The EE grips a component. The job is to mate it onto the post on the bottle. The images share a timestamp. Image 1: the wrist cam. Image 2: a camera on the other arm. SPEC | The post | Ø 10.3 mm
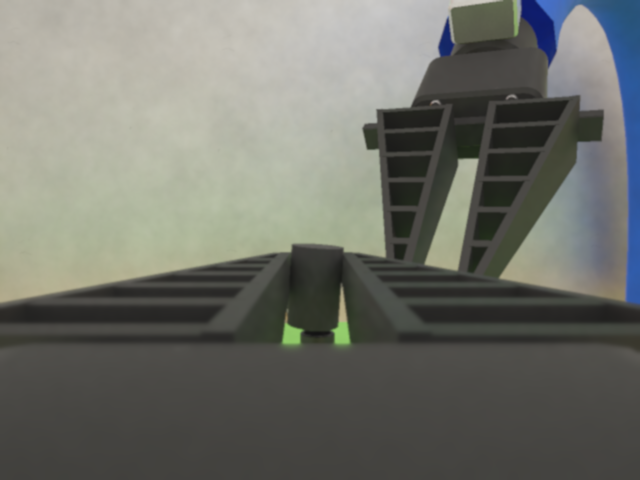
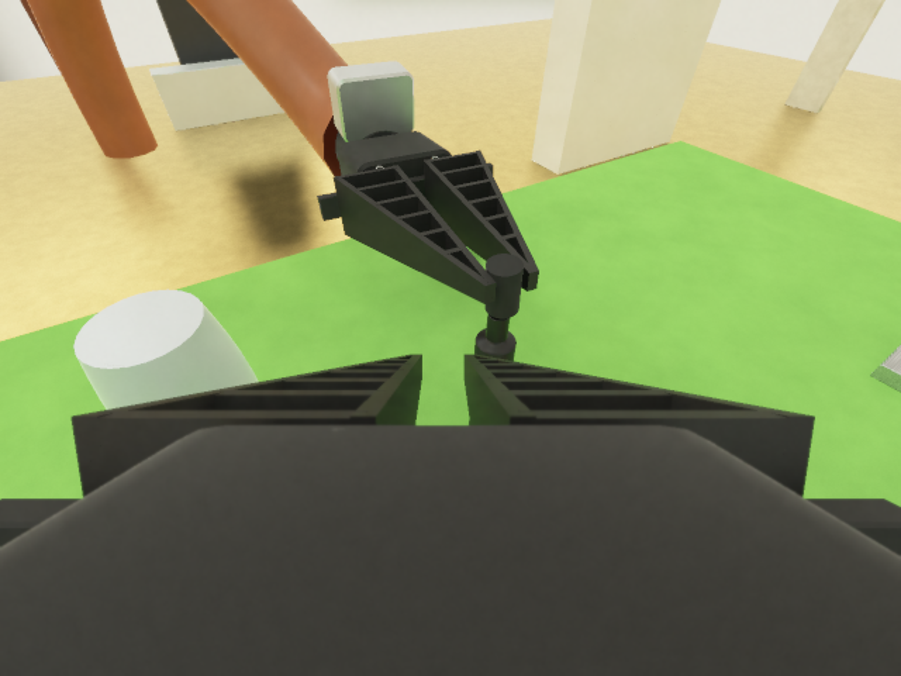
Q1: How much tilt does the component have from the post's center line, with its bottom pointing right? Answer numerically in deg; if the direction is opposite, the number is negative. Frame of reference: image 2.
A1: 3
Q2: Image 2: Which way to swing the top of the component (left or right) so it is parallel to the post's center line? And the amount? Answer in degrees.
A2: right, 3 deg
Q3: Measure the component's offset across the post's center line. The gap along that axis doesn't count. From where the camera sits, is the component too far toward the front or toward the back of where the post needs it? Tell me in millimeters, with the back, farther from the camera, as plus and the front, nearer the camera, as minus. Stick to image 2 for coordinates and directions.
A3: +1 mm
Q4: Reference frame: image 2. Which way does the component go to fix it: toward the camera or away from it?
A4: Toward the camera, 1 mm.
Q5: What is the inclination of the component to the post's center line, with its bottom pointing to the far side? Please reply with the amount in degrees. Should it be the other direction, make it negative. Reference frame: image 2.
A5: 3
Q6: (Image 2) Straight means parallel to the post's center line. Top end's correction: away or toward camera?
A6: away
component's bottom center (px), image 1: (312, 324)
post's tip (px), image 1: (317, 332)
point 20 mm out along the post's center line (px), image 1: (317, 265)
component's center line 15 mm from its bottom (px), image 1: (315, 274)
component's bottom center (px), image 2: (501, 307)
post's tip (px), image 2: (499, 313)
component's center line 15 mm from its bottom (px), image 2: (503, 281)
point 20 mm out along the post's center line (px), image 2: (503, 276)
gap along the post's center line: 2 mm
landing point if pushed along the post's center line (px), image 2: (501, 311)
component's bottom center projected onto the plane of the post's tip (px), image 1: (312, 333)
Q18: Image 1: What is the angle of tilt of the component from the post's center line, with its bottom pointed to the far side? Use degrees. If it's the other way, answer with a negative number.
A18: -1
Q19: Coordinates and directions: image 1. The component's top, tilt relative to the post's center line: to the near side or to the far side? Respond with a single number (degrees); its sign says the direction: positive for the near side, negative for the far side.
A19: -1
